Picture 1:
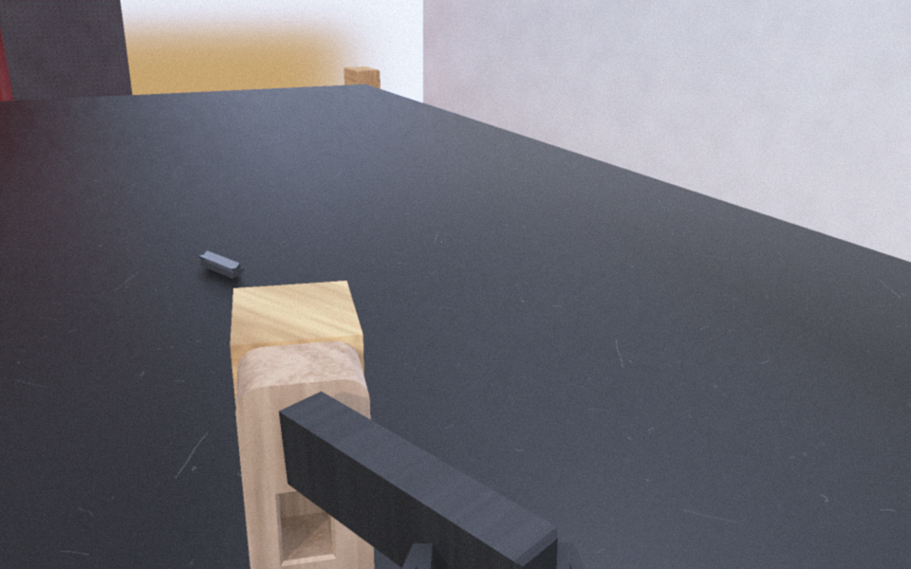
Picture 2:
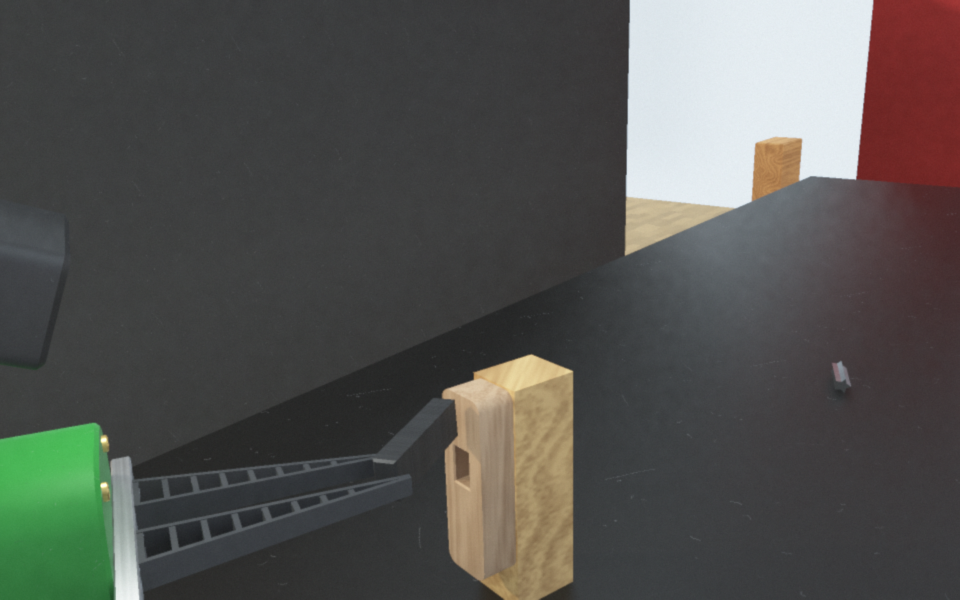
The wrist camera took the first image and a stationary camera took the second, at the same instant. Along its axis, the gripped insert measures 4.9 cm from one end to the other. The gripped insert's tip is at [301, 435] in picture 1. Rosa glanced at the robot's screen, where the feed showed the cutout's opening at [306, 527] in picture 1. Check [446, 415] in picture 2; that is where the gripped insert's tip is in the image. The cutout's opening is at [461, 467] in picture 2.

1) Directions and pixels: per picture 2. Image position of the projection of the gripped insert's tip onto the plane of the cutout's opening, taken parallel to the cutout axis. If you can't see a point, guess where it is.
[459, 411]
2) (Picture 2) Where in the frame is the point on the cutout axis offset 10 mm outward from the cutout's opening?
[438, 476]
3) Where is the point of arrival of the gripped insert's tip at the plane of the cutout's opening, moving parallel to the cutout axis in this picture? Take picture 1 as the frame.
[299, 418]
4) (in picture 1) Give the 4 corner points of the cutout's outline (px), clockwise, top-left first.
[278, 496], [329, 490], [332, 556], [283, 563]
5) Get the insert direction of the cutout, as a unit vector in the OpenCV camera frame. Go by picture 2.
[0.79, -0.20, 0.58]
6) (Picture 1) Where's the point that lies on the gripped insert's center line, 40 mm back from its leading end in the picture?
[484, 555]
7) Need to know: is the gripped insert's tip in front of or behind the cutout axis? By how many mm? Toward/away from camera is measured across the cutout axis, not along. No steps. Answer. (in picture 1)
in front, 22.1 mm
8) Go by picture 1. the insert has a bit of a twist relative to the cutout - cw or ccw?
ccw
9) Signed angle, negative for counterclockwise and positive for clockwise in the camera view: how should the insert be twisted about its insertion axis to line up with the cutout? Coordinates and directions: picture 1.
3°
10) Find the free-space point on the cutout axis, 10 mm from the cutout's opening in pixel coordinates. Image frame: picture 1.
[310, 565]
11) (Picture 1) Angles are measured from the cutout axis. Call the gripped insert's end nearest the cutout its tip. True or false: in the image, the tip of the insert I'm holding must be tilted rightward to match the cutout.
True
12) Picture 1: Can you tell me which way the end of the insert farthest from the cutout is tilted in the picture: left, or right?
Right
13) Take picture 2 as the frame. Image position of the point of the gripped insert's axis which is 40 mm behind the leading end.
[398, 467]
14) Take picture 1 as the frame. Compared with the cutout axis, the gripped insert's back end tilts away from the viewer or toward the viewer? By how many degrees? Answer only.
away, 1 deg
